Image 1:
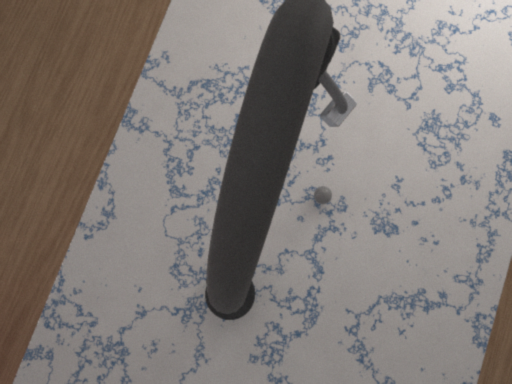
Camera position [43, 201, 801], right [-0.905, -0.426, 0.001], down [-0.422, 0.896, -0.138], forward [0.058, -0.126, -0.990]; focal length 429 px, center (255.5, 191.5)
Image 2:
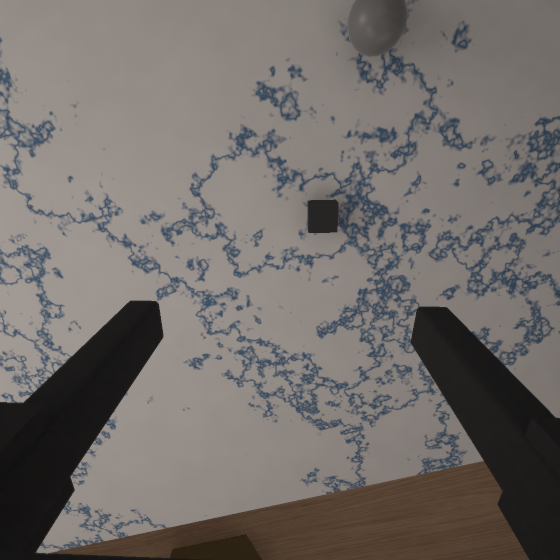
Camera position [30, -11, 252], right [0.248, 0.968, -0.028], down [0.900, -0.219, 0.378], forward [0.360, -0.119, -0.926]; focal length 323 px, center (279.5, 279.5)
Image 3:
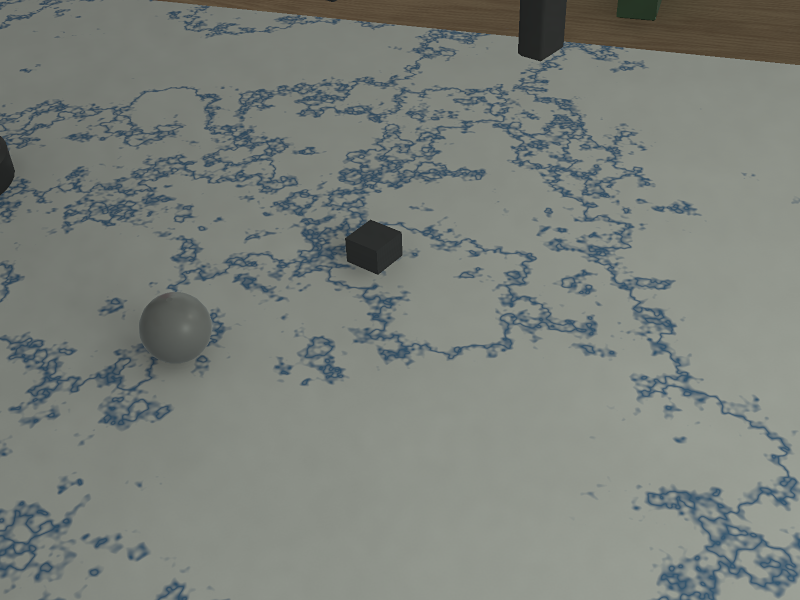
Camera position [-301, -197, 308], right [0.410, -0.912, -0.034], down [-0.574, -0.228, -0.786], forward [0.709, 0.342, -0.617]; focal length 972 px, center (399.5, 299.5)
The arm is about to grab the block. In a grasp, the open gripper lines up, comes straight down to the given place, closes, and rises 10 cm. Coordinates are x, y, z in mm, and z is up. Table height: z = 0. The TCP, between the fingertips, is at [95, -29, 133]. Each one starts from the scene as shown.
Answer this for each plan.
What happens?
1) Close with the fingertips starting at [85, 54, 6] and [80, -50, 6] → It's held firmly, and lifts cleanly.
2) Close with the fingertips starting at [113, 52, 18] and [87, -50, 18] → The fingers miss it, and close on air.
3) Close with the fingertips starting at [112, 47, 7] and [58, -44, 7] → It's held firmly, and lifts cleanly.
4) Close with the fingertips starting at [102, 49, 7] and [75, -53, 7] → It's held firmly, and lifts cleanly.
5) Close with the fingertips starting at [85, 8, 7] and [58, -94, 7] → A finger hits the block on the way in.
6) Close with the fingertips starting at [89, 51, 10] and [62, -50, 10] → It's held firmly, and lifts cleanly.
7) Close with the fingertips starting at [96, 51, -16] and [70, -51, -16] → A finger hits the table on the way in.
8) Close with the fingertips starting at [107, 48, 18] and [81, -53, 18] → The fingers miss it, and close on air.
